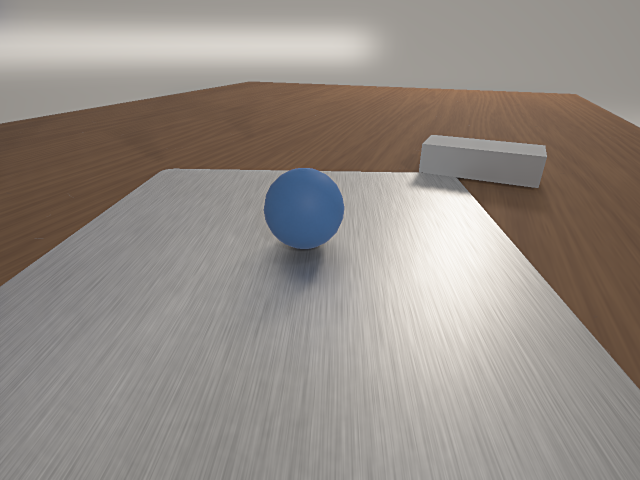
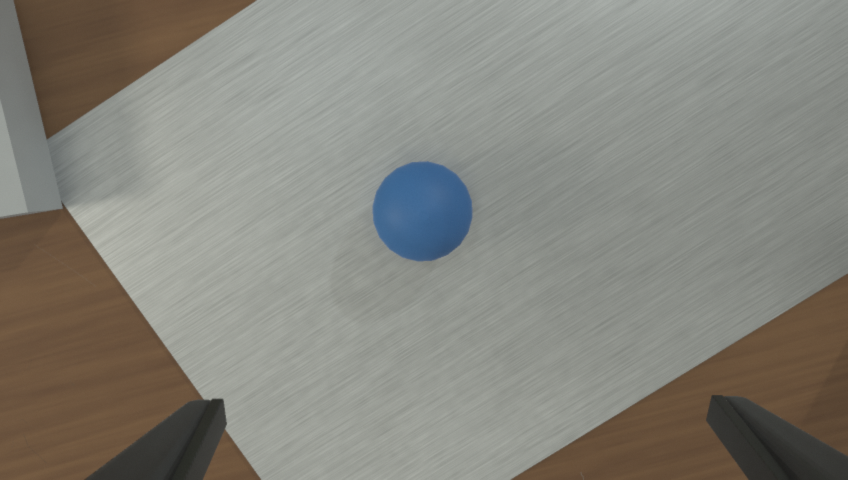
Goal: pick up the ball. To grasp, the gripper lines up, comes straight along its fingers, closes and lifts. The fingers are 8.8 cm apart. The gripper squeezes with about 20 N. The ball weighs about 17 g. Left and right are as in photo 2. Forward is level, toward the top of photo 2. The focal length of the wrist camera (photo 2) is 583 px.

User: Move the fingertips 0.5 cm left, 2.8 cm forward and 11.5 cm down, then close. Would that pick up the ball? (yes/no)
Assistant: yes
